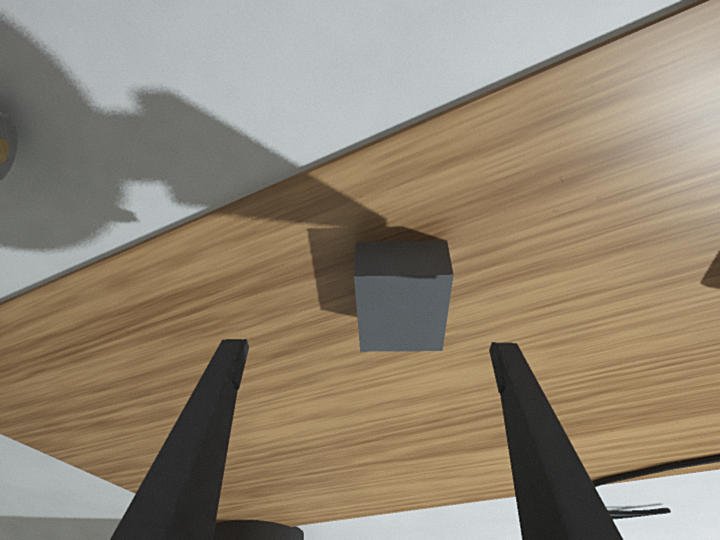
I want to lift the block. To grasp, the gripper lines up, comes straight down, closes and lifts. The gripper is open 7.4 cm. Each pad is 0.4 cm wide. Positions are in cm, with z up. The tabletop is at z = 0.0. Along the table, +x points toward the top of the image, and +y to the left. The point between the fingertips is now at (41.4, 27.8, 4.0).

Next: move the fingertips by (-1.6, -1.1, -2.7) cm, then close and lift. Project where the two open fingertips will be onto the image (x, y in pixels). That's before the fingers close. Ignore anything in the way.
(298, 311) and (496, 313)

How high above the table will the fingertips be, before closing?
1.3 cm

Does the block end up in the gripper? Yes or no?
Yes
